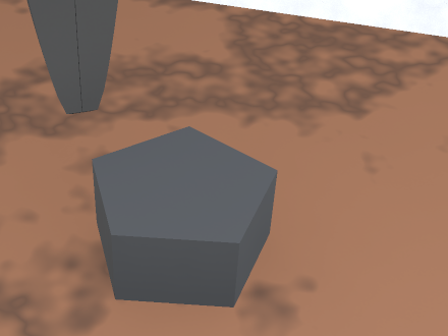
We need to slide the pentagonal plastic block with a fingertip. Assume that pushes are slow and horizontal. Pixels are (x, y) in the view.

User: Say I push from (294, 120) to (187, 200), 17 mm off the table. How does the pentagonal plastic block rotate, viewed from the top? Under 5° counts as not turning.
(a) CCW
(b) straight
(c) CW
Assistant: b
